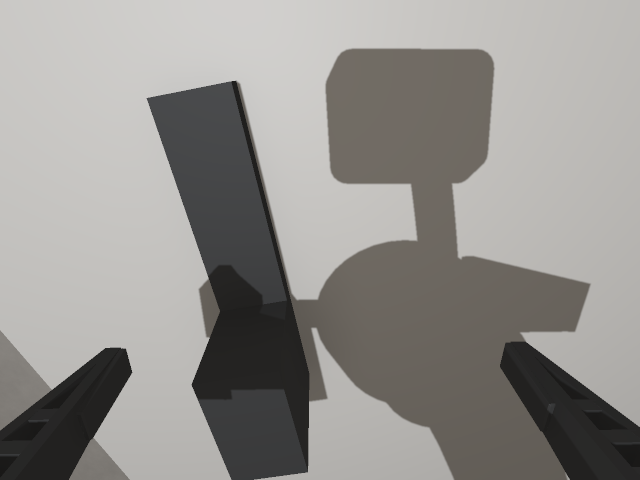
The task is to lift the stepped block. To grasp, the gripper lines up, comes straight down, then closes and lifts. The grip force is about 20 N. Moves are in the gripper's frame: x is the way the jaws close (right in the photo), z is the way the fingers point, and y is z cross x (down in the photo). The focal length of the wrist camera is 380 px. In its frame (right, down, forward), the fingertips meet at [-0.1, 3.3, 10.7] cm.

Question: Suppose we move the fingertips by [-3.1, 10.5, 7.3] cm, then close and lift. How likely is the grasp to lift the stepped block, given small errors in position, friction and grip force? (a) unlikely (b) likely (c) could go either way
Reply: c
